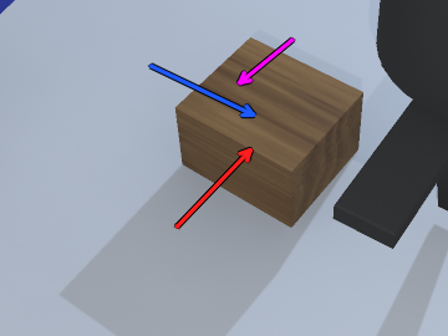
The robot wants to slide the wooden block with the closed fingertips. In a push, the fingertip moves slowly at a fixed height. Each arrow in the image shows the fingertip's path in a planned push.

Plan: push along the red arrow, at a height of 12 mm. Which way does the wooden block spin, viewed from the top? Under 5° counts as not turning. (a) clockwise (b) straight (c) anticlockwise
b
